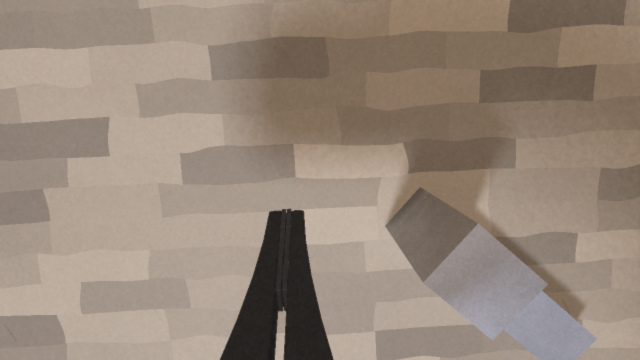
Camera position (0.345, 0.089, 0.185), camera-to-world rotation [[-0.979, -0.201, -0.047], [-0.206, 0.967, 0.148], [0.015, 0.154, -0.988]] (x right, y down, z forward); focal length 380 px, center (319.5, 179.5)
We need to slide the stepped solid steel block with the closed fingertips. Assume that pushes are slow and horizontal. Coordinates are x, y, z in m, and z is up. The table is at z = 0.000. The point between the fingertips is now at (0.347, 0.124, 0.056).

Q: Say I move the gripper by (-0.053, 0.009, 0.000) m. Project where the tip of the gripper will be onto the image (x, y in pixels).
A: (429, 273)

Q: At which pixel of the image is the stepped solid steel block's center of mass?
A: (475, 270)

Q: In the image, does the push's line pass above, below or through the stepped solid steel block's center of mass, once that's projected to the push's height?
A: Through it

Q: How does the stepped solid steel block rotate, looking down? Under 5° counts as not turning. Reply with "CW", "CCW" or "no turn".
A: no turn
